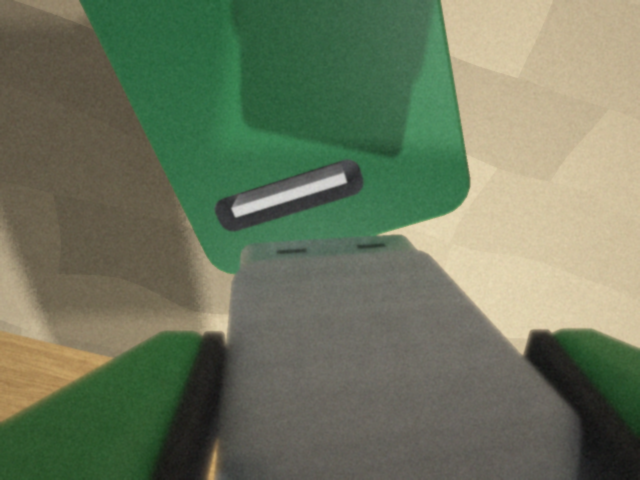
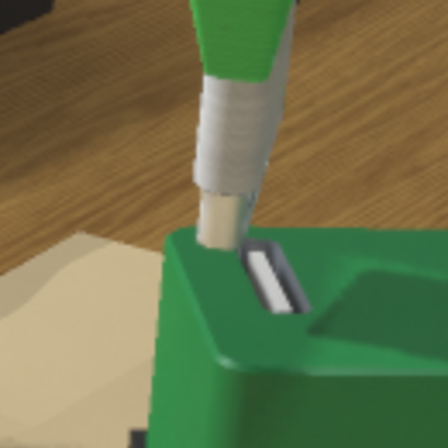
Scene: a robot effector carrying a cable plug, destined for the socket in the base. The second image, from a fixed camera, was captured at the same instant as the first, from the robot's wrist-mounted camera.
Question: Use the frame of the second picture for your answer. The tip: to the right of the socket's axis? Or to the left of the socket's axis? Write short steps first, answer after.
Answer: Tip at (232, 202), socket at (270, 275)
Gap along the axis ≈ 14.0 mm
Pushed straight in, it lands at (224, 287)
Its miss has a component of 45.0 px left
Scale that way ≈ 6.46 px/mm
Offset = 45.0 / 6.46 = 7.0 mm
So: left

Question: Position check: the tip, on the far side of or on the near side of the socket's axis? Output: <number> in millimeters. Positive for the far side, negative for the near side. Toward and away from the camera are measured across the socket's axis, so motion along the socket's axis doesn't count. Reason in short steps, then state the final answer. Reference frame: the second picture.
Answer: The second picture: tip at (232, 202), socket at (270, 275)
The first picture: tip at (327, 255), socket at (288, 196)
Let g be the gap along the axis, d the offset away from the second picture's camera, and s the offset to the right in the second picture
s ≈ -7.0 mm
In the second picture it looks 10.4 mm out along the axis: 0.93 g + 0.37 d = 10.4
In the first picture it looks 8.7 mm across the axis (right is positive): -0.96 d - 0.29 s = 8.7
Solving: g = 13.9 mm, d = -6.9 mm
So: -6.9

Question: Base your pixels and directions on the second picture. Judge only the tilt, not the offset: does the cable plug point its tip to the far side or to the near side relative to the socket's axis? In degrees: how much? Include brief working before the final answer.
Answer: If it were straight, the cable plug would be seen about 70° from end-on
It's seen about 62° from end-on
Its back end leans 70 - 62 = 8° to the near side, so its tip points to the far side
So: 8° to the far side

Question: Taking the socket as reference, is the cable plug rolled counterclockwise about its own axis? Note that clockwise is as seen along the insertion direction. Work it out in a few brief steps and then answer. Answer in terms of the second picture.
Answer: Across its tip, its midline runs from (210, 199) to (255, 205)
Matched to the socket, that would run from (210, 202) to (255, 202)
So it's rolled about 18° clockwise
So: no

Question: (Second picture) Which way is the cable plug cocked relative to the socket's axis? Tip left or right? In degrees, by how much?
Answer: 1° left
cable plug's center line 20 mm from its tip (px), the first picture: (352, 320)
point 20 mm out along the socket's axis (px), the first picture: (280, 238)
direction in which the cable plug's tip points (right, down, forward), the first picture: [-0.15, -0.40, 0.90]
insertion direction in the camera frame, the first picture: [-0.01, -0.43, 0.90]
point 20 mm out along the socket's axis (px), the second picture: (283, 154)
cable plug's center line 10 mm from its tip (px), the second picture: (239, 144)
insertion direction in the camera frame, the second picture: [-0.04, 0.90, 0.44]
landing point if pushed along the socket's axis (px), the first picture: (325, 225)

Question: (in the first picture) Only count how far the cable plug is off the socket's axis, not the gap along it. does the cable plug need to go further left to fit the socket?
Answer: yes

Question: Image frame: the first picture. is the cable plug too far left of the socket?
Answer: no
